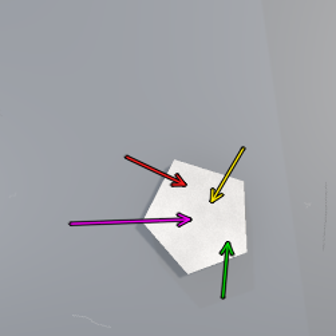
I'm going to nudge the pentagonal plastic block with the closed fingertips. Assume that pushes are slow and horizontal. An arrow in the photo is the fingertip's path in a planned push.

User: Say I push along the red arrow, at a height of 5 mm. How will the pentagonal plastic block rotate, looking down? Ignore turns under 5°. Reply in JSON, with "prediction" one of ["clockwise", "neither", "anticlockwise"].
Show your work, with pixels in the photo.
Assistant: The push goes from (126, 157) to (184, 184).
In the photo, it goes mostly right.
The center of mass is at (200, 218).
The push's line passes above the center of mass.
Pushing right, above the center of mass, turns it clockwise.
Answer: {"prediction": "clockwise"}
